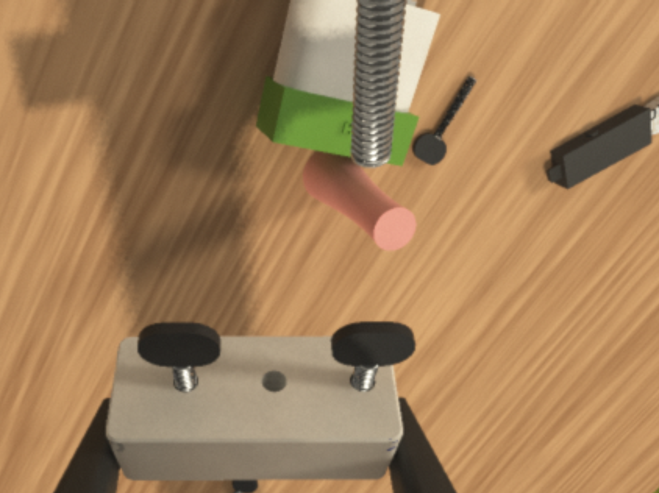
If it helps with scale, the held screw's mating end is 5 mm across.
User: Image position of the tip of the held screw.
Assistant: (370, 156)
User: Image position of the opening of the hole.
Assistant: (274, 381)
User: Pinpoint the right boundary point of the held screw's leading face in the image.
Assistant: (390, 156)
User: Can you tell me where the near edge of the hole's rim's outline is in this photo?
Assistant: (272, 391)
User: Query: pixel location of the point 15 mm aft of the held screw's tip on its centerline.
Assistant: (379, 33)
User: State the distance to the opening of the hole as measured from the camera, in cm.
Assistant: 13.6 cm
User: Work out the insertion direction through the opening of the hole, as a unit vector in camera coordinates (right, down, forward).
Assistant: [0.00, 0.55, 0.83]
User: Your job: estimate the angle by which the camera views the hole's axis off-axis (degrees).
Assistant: 32°
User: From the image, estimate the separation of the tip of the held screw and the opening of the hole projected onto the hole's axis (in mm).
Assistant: 66.5 mm
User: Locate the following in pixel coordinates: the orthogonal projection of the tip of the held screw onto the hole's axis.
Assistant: (287, 109)
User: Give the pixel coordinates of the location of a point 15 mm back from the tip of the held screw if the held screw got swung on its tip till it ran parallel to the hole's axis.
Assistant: (393, 32)
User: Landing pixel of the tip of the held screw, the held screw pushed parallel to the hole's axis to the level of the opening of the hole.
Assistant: (321, 418)
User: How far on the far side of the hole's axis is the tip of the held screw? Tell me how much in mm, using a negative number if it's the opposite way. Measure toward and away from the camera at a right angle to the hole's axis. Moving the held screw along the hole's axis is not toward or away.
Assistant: -8.1
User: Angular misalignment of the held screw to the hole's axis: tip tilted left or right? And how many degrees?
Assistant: right, 6°
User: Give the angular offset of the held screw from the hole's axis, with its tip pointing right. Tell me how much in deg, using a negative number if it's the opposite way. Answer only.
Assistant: 6
